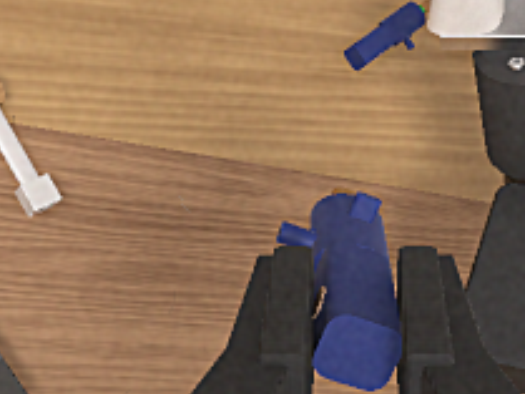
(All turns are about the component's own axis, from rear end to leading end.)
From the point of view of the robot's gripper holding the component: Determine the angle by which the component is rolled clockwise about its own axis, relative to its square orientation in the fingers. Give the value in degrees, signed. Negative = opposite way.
22
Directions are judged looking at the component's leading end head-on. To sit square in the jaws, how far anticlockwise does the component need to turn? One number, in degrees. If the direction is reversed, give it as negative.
-22
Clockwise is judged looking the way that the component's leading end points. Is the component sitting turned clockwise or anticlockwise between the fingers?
Clockwise
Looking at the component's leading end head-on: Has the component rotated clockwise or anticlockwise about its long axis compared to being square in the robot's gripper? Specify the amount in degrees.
Anticlockwise, 22°
